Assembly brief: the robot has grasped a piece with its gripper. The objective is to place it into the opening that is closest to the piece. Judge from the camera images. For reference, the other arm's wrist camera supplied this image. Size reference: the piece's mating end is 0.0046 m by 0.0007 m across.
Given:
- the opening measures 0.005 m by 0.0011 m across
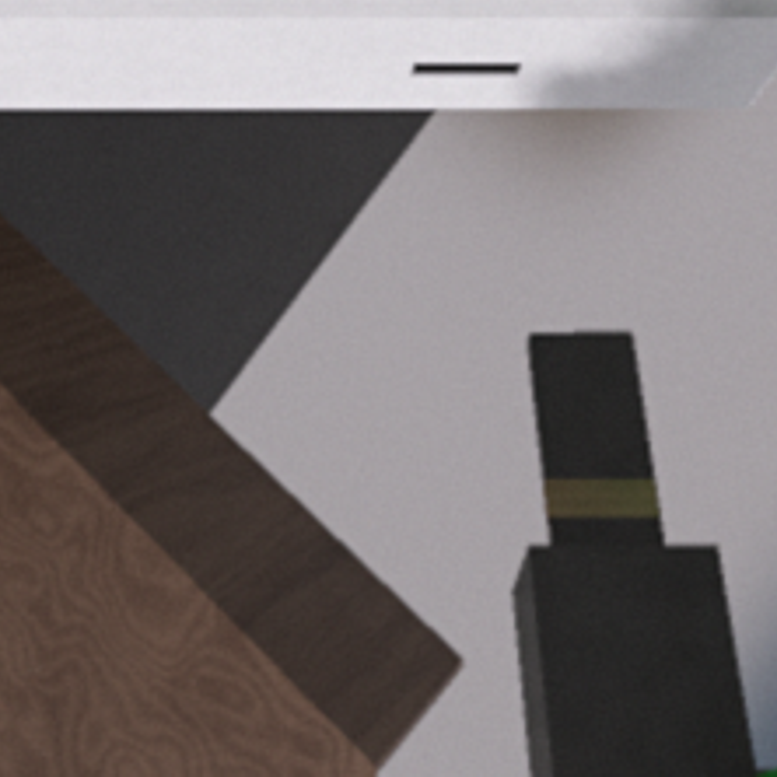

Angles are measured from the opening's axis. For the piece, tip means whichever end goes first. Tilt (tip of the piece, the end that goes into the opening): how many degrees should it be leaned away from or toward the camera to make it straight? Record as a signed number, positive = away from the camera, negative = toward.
-5.5°
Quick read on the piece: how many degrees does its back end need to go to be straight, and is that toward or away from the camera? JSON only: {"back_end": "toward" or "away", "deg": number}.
{"back_end": "away", "deg": 5.5}
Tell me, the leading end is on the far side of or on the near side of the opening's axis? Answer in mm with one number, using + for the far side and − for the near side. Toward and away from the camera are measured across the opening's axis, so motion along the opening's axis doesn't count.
-0.1
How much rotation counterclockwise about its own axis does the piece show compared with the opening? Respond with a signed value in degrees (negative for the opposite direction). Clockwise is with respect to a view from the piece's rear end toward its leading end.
+4.5
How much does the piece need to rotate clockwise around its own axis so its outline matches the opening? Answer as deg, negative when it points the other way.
+4.5
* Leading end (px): [579, 334]
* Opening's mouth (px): [465, 69]
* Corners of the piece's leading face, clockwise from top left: [527, 332], [633, 330], [630, 337], [525, 338]
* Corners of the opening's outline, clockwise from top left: [416, 64], [517, 64], [514, 74], [413, 74]
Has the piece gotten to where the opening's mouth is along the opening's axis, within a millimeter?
No
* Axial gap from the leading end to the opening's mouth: 13.5 mm
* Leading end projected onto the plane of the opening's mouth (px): [545, 61]
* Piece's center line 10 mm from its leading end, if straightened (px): [608, 570]
